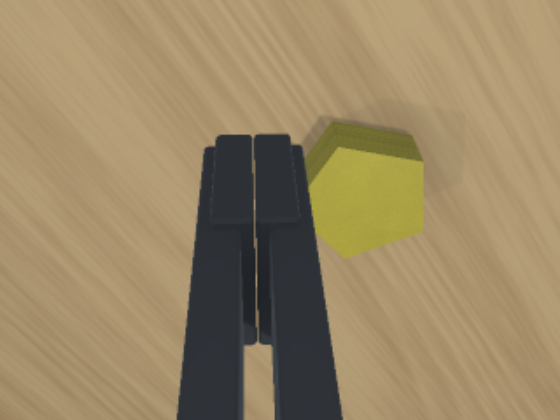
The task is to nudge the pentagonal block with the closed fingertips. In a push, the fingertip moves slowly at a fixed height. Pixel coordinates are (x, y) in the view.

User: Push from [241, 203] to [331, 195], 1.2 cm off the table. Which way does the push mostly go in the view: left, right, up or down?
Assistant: right

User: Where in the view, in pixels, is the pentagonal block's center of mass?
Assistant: [360, 188]

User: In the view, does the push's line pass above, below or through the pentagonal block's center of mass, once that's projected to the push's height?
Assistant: Through it

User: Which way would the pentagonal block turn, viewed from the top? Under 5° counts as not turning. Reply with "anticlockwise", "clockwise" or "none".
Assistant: none
